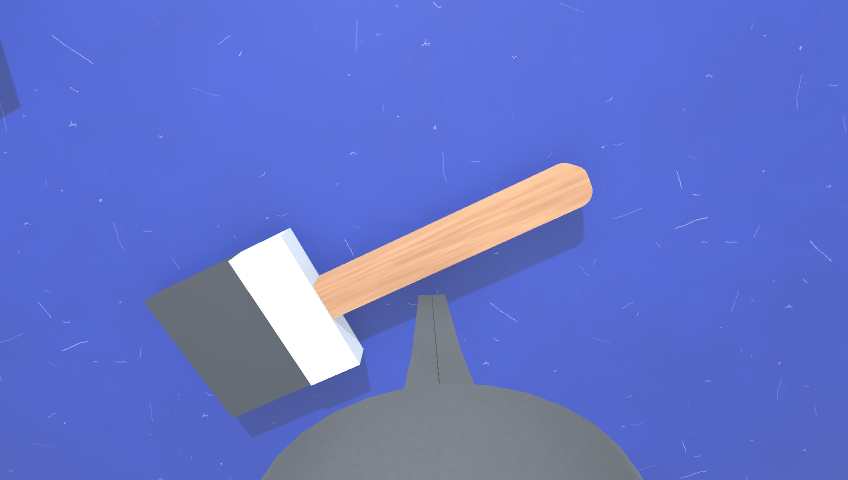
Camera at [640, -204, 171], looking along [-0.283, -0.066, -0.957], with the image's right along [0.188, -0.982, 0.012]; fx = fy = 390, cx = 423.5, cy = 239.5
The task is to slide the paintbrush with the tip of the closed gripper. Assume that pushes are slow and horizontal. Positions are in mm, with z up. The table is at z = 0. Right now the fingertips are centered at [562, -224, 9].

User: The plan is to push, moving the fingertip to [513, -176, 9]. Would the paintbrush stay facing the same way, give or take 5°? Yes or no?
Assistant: No

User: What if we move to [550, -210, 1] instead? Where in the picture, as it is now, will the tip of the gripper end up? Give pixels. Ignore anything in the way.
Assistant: [397, 316]
